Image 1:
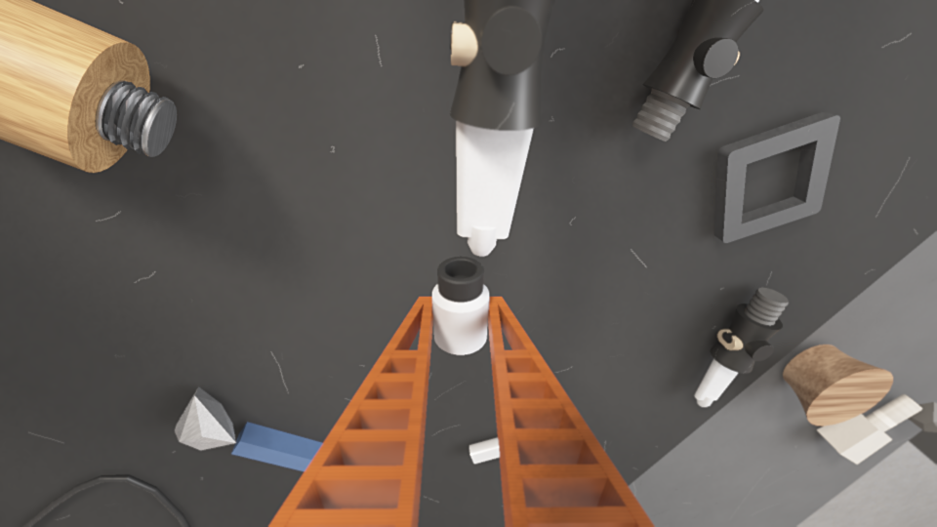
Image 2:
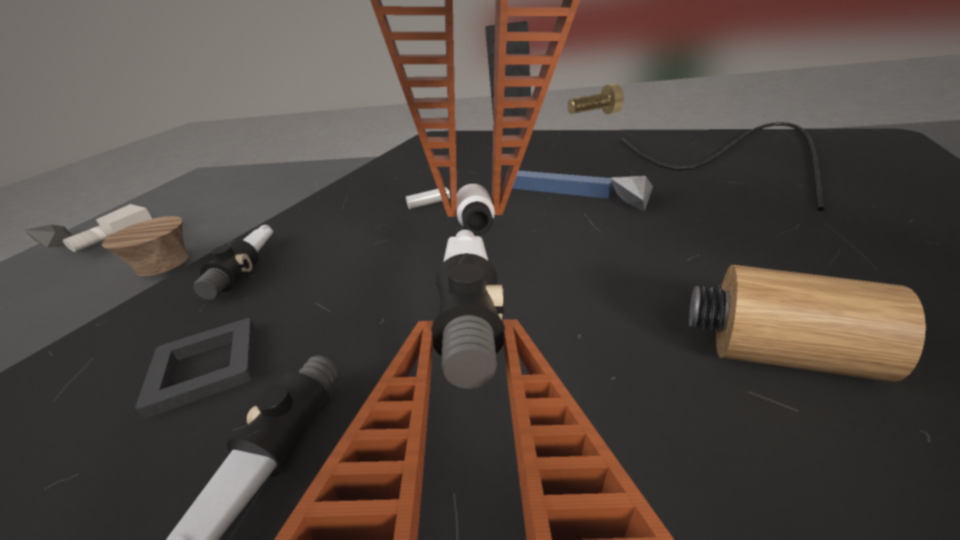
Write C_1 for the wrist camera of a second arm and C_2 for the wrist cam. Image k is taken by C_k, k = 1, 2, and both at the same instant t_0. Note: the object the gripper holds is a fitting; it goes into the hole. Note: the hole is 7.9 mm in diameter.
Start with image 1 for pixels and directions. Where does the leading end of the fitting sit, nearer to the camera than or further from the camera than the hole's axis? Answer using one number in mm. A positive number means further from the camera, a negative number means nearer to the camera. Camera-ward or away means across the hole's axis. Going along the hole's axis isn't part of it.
4.9

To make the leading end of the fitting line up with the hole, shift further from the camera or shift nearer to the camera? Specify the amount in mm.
nearer, 4.9 mm

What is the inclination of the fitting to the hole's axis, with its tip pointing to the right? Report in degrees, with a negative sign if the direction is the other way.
-3

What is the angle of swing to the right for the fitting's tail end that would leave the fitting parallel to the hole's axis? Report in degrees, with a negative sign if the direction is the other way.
-3
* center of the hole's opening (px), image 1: [460, 268]
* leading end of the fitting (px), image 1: [480, 251]
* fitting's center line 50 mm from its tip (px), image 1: [507, 15]
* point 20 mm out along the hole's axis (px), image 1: [461, 191]
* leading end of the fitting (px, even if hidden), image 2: [465, 235]
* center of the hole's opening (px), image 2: [477, 221]
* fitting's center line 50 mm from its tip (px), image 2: [467, 314]
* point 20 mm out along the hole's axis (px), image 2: [484, 245]
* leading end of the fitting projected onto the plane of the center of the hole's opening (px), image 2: [464, 233]
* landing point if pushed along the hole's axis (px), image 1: [480, 257]

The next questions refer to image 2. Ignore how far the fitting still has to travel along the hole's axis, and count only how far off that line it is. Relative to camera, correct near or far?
Near

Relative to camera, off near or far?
Far
